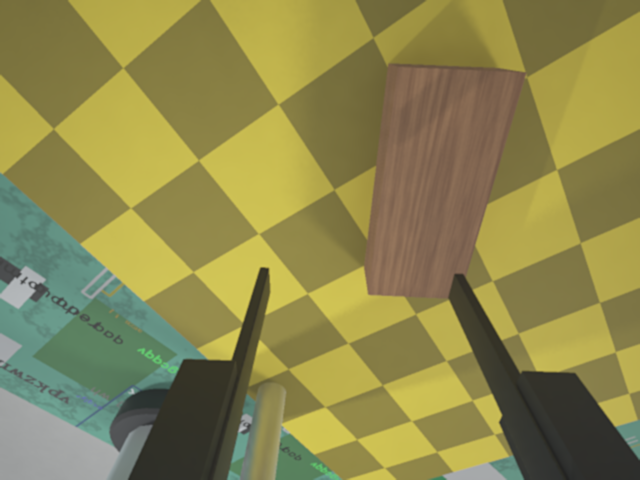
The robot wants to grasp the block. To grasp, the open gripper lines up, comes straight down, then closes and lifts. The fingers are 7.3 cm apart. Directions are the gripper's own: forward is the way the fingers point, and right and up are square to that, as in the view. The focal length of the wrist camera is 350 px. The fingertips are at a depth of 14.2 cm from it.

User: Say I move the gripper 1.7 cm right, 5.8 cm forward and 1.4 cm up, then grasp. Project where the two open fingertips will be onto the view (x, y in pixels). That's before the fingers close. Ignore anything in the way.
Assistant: (316, 193) and (454, 197)

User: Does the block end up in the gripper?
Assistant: No

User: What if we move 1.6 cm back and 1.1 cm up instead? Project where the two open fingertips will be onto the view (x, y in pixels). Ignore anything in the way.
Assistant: (262, 280) and (470, 287)

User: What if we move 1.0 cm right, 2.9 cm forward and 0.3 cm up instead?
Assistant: (300, 237) and (454, 242)

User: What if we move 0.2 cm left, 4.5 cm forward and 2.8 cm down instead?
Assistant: (280, 272) and (411, 276)

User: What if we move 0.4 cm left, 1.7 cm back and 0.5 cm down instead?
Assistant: (254, 315) and (451, 322)

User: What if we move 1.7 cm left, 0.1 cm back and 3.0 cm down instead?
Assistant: (234, 333) and (397, 338)

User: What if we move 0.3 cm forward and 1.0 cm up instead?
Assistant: (270, 253) and (453, 259)

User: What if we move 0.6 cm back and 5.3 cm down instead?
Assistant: (273, 378) and (430, 384)

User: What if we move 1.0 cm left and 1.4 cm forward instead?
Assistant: (251, 259) and (417, 264)
